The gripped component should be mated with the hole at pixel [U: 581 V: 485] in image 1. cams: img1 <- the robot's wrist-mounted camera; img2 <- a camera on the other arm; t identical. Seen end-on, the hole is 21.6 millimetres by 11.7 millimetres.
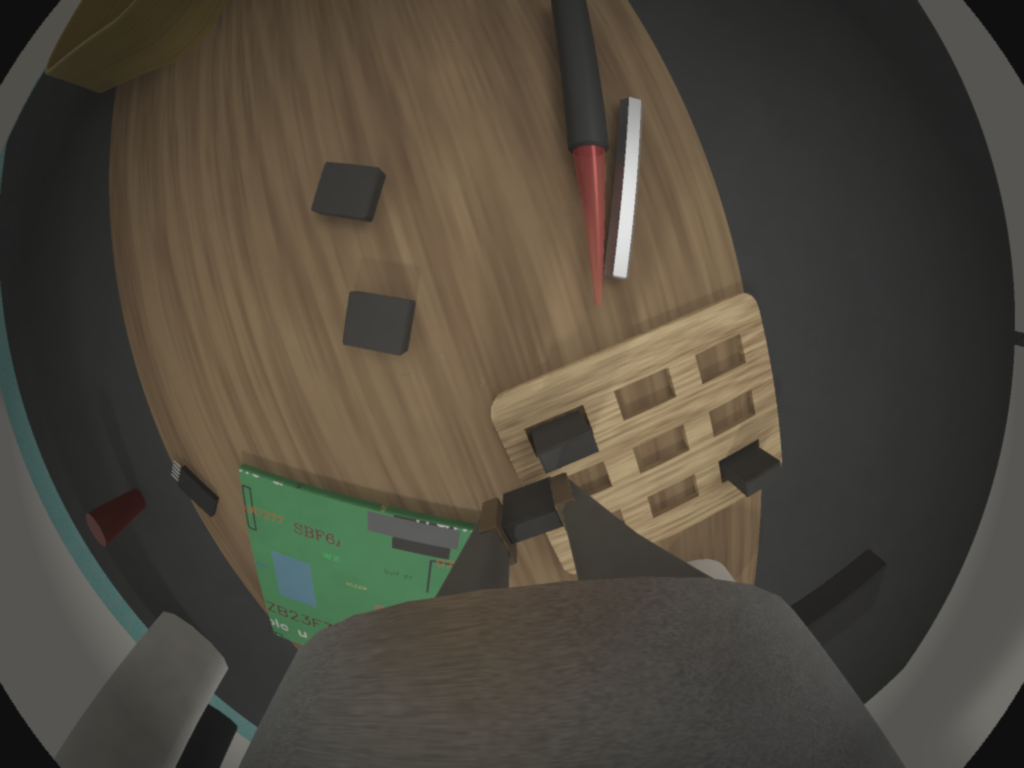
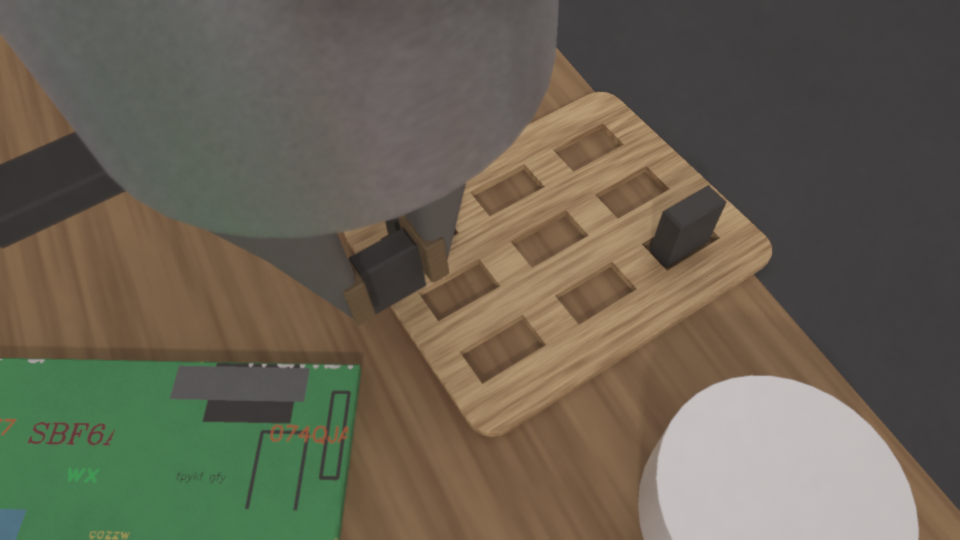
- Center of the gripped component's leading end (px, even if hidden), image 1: (530, 492)
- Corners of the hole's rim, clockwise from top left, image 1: (548, 483), (603, 460), (612, 486), (559, 508)
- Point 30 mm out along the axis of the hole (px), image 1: (600, 533)
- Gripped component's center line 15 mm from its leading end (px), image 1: (532, 516)
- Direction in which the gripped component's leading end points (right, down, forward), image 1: [0.00, -0.22, 0.97]
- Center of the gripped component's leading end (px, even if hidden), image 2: (394, 292)
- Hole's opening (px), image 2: (459, 289)
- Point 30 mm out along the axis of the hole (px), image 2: (454, 230)
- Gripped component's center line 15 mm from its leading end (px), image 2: (385, 264)
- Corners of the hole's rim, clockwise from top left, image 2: (417, 292), (479, 258), (500, 286), (438, 321)
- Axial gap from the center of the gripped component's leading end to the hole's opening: 0.40 cm
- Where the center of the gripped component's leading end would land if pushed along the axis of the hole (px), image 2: (395, 299)
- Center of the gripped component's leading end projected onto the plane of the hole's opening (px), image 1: (529, 487)
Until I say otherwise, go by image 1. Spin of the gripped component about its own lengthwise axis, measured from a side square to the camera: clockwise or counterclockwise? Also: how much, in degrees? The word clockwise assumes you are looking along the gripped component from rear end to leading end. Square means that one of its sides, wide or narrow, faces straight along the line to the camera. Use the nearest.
17 degrees counterclockwise
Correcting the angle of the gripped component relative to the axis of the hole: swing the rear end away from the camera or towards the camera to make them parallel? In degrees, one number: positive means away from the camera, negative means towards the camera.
1
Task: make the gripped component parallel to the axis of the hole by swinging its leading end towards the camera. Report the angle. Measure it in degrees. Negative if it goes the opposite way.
1
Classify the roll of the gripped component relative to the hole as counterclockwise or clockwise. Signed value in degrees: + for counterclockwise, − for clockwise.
0
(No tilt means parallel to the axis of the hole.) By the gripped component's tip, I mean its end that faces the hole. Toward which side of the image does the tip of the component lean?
Right
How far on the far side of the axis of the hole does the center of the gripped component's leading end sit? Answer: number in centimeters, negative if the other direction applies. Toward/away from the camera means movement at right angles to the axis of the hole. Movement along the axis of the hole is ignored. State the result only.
-0.54
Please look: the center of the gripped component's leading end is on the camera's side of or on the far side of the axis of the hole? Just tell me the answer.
Camera's side
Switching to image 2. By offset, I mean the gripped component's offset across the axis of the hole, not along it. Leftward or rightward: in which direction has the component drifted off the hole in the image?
Leftward
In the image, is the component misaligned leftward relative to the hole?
Yes
